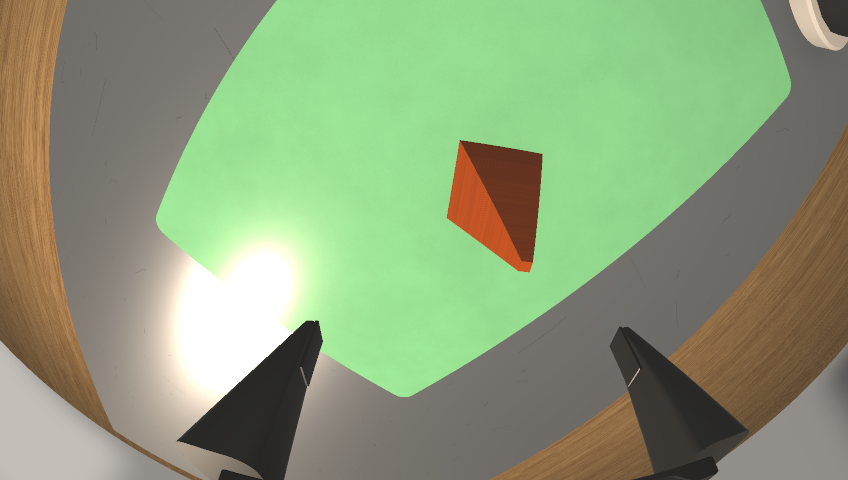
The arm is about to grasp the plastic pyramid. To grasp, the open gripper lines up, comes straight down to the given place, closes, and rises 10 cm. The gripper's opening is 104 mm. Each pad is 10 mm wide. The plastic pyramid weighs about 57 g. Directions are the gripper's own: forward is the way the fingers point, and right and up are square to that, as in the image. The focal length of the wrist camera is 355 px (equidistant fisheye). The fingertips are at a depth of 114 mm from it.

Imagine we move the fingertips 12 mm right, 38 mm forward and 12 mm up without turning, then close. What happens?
It's held firmly, and lifts cleanly.

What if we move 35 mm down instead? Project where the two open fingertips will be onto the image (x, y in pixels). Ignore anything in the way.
(334, 391) and (583, 393)

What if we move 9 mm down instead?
(325, 349) and (605, 353)
